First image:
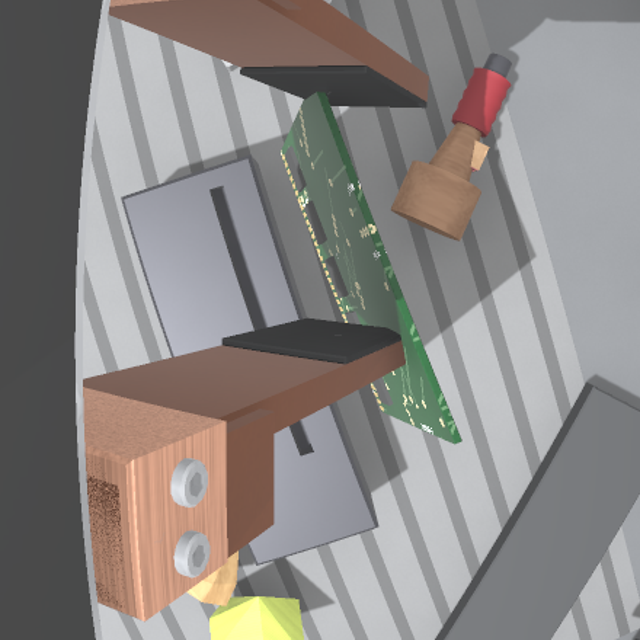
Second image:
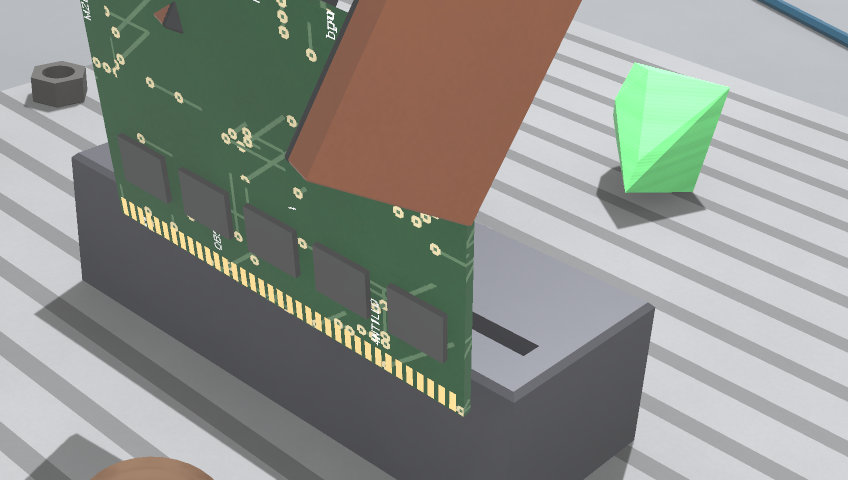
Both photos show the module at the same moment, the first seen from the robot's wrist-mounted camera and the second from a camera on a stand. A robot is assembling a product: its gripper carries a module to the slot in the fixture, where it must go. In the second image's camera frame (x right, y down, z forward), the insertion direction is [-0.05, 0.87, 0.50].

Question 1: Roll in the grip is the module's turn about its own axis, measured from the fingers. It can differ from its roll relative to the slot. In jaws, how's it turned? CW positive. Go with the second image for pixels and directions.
-23.6°

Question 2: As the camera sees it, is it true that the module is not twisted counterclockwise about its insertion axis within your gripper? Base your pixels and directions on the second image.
No

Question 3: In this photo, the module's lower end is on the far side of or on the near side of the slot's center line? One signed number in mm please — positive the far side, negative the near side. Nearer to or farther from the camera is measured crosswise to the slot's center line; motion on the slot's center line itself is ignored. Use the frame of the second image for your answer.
-19

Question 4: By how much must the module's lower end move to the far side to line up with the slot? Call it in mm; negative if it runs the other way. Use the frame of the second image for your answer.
19

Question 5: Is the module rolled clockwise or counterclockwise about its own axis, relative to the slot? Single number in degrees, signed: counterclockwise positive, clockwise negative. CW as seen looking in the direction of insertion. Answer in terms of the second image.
2.9

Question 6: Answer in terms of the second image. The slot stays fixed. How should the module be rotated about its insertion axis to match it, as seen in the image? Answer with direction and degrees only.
clockwise 2.9 degrees

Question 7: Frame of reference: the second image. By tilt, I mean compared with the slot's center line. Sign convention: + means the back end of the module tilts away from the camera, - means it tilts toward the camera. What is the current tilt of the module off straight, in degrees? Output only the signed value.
-10.6

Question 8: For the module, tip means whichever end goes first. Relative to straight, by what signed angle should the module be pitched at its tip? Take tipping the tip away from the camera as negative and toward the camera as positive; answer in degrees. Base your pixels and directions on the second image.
+10.6°
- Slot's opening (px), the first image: (260, 324)
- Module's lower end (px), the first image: (332, 281)
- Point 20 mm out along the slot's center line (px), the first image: (254, 335)
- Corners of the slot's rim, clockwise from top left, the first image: (209, 189), (223, 185), (314, 451), (300, 456)
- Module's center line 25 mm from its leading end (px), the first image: (350, 274)
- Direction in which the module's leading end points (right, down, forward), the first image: [-0.35, 0.14, 0.93]
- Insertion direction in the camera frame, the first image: [-0.21, 0.01, 0.98]
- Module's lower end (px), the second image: (282, 304)
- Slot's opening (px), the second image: (356, 259)
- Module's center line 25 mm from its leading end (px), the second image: (269, 178)
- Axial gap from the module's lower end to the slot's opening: 3 mm
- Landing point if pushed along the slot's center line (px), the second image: (282, 320)
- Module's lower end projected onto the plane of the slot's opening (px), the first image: (331, 280)
